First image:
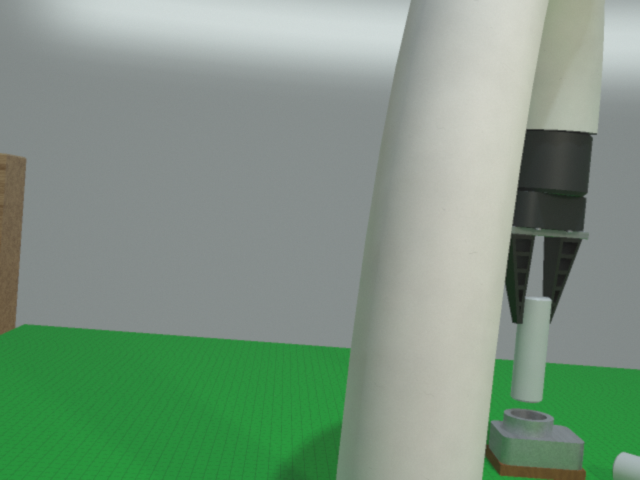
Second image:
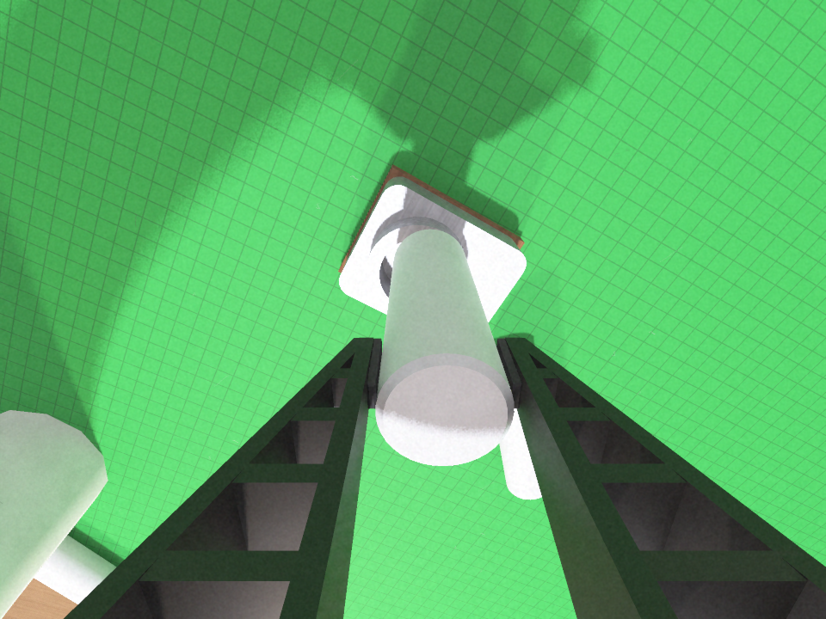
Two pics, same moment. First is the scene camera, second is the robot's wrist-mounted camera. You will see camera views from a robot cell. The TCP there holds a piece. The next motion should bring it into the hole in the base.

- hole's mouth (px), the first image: [528, 415]
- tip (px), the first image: [526, 399]
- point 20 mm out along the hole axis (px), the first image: [531, 389]
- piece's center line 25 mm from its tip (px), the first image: [528, 368]
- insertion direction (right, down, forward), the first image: [-0.08, 1.00, 0.04]
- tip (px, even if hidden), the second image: [429, 263]
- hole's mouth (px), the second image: [417, 275]
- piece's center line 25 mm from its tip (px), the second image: [432, 291]
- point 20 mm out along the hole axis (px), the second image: [417, 297]
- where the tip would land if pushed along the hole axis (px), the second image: [428, 254]
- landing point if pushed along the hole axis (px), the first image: [524, 411]

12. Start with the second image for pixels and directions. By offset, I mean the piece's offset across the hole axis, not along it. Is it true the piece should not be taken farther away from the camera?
No

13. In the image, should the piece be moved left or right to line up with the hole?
Left

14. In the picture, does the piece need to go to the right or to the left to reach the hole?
It needs to go to the left.

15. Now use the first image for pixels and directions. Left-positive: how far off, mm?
3.1 mm

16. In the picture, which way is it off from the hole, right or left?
left
